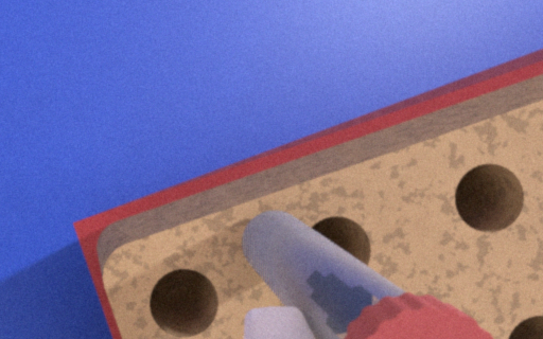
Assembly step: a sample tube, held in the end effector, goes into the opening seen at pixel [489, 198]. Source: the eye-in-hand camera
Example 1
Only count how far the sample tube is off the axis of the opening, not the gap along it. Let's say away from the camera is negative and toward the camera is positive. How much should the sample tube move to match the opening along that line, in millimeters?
-31.3 mm
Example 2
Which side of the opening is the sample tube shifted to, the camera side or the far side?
The camera side, 31.3 mm.
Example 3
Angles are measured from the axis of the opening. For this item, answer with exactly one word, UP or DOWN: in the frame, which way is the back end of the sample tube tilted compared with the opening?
DOWN
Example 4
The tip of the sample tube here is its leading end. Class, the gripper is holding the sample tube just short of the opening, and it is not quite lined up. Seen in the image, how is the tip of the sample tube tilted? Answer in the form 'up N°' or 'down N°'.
up 2.3°
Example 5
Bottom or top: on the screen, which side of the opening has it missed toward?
bottom
